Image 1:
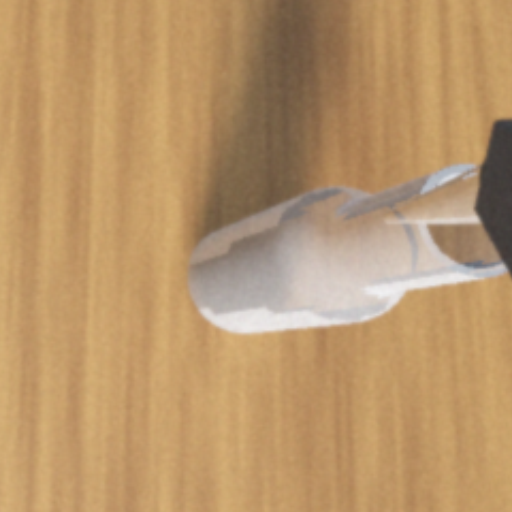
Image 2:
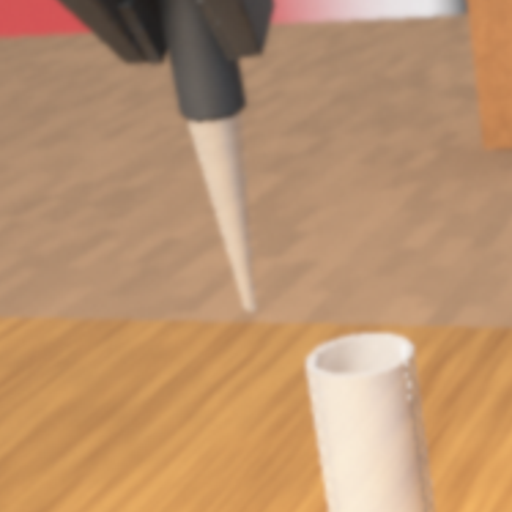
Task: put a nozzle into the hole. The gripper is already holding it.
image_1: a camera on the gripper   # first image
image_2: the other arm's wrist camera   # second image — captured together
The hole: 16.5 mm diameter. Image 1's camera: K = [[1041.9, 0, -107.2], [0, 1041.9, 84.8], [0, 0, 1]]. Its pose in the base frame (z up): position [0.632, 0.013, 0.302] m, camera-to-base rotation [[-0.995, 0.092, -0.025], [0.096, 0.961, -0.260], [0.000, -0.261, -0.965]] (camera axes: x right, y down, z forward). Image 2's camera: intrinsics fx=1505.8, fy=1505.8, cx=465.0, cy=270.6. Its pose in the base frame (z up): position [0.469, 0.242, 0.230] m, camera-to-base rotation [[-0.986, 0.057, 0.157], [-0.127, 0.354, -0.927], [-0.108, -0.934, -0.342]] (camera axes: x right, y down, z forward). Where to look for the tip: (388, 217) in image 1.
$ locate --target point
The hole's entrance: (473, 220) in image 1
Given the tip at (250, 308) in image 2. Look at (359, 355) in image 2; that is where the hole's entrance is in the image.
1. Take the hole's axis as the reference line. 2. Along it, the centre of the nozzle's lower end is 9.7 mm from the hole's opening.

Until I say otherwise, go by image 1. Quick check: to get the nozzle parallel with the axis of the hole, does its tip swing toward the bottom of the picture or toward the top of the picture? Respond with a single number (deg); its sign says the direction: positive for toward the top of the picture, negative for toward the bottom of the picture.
-1
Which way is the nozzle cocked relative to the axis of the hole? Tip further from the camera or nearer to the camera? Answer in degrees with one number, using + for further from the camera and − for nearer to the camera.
1
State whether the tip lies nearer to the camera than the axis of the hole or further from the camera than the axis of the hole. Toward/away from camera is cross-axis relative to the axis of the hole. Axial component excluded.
Nearer
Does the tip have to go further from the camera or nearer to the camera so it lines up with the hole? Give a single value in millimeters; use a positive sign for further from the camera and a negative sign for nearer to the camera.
18.7
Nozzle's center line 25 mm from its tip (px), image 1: (471, 197)
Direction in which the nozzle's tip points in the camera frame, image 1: [0.00, 0.23, 0.97]
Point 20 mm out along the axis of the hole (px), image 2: (344, 250)
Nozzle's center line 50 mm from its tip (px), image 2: (200, 37)
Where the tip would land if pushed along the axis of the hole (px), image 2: (258, 358)
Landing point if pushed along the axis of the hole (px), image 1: (362, 225)
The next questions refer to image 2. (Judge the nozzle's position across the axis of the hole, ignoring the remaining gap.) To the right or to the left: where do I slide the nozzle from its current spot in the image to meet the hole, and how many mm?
To the right, 18.1 mm
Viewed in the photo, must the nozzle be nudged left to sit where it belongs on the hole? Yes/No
No
